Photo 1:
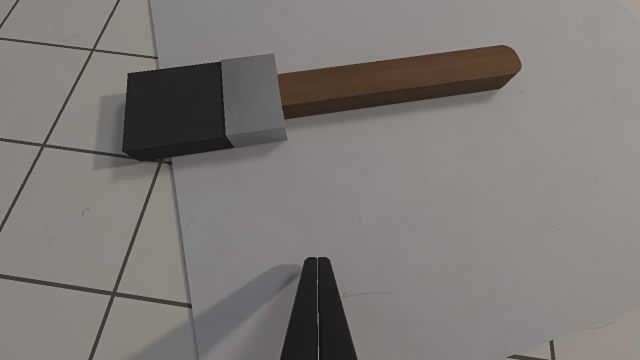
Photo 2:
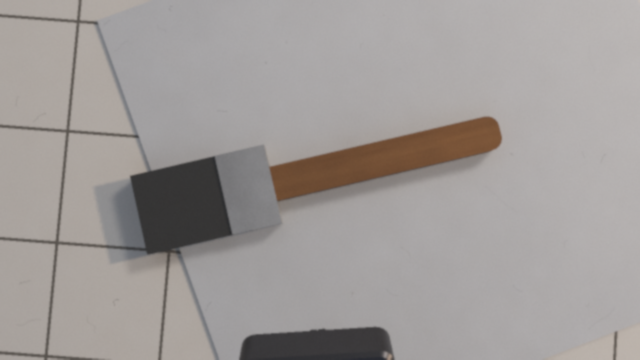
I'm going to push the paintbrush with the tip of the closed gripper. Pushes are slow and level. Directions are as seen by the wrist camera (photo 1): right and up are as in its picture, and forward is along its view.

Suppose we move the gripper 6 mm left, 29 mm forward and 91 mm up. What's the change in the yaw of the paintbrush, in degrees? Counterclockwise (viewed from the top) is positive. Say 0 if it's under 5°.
15

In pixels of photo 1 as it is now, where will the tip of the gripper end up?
(306, 66)

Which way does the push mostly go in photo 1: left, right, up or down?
up
